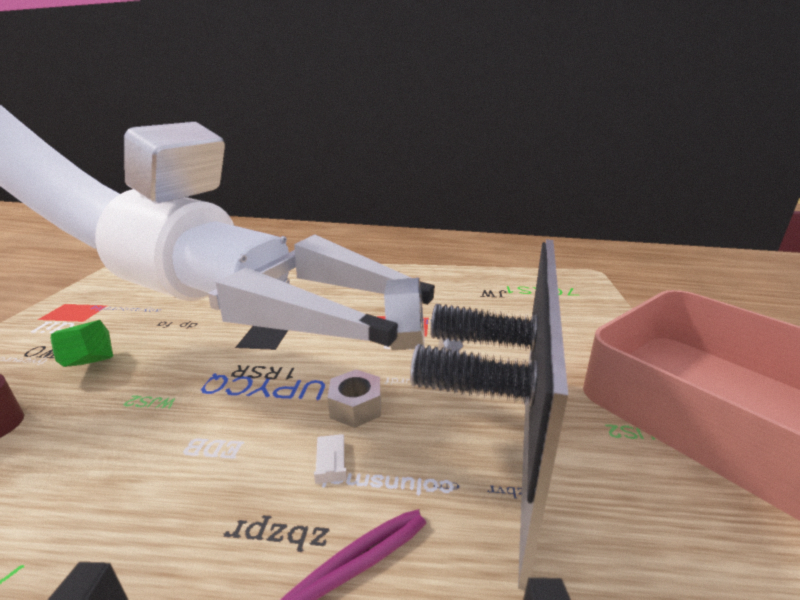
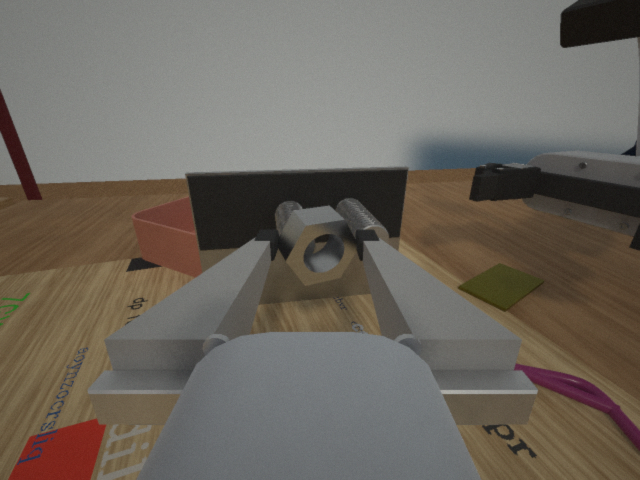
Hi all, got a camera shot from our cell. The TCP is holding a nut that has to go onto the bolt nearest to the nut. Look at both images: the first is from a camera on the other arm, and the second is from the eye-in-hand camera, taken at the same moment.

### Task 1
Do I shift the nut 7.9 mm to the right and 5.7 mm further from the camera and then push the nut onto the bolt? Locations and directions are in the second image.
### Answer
Not yet. That move goes the wrong way. Tilt the nut's rear end 11° to the left and 9° nearer to the camera, pivoting on its leading end. Shift the nut 7.9 mm to the left and 5.7 mm further from the camera. Then slide it straight on.
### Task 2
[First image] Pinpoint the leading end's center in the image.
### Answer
(421, 312)
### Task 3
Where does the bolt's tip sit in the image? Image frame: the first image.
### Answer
(434, 320)
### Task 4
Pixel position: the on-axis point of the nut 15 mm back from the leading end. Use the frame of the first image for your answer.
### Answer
(393, 314)
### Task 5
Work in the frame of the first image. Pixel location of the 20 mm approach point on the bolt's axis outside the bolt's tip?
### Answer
(398, 316)
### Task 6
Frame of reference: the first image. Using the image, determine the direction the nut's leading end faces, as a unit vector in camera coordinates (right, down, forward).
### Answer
[0.99, -0.07, -0.09]
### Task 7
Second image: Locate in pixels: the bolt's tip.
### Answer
(297, 246)
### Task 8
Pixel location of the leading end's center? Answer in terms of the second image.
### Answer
(310, 237)
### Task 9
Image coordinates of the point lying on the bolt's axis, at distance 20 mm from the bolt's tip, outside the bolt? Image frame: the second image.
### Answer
(302, 265)
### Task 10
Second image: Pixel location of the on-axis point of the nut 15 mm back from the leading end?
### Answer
(322, 251)
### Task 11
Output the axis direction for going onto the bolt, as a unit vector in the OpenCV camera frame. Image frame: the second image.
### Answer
[-0.17, -0.41, 0.90]
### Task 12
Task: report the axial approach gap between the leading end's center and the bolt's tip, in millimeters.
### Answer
5.3 mm
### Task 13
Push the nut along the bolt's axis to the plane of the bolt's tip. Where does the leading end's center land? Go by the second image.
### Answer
(309, 233)
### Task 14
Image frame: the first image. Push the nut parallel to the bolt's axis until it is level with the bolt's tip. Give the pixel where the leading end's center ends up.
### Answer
(431, 314)
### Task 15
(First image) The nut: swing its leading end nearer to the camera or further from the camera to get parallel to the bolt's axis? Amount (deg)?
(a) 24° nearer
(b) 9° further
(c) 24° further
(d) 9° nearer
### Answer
d
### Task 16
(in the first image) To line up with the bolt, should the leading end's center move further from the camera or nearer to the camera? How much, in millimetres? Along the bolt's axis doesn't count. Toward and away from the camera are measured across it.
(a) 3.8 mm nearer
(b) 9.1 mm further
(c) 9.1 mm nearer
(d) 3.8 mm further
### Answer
b
